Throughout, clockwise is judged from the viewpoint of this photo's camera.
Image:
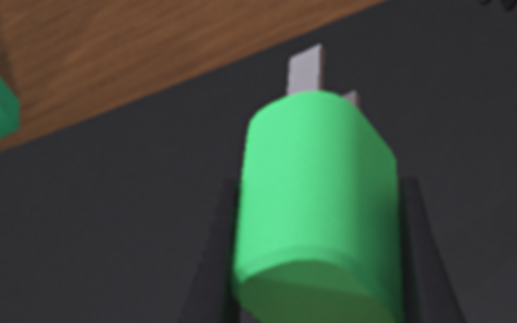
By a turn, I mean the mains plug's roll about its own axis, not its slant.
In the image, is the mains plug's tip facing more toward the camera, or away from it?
Away

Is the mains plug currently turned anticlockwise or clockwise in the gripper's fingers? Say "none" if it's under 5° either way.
Anticlockwise

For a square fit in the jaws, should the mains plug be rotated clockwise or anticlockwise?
Clockwise
